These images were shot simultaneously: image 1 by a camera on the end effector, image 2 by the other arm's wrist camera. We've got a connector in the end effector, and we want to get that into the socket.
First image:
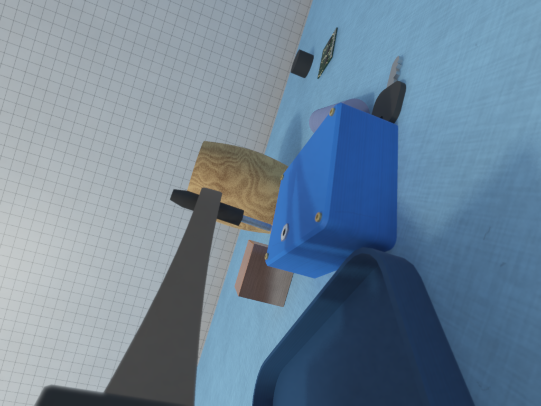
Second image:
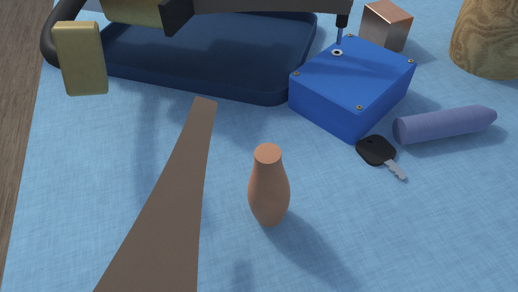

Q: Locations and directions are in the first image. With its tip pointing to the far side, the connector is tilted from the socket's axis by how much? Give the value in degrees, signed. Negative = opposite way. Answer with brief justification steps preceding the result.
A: If it were straight, the connector would be seen about 77° from end-on
It's seen about 75° from end-on
Its back end leans 77 - 75 = 2° to the near side, so its tip points to the far side
Answer: 2

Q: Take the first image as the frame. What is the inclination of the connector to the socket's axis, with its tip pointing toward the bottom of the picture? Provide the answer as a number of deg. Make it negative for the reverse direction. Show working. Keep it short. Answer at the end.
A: Tip at (271, 228)
50 mm back along its center line: (183, 198)
If it were straight, that would be at (182, 202)
The difference has a component of 3.7 px toward the top of the picture
At about 1.91 px/mm, that's 3.7 / 1.91 = 1.9 mm
Its back end leans asin(1.9 / 50) = 2° that way, so its tip points toward the bottom of the picture
Answer: 2
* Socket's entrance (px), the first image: (284, 232)
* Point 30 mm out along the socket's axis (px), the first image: (233, 217)
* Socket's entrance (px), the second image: (336, 52)
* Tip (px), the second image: (338, 44)
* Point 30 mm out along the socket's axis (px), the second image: (342, 19)
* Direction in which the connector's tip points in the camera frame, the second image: [0.06, 0.61, 0.79]
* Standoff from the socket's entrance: 7.9 mm
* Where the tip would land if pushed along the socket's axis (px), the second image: (336, 52)
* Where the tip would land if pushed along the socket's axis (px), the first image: (284, 232)

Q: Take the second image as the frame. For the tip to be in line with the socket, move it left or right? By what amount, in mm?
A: 0.0 mm
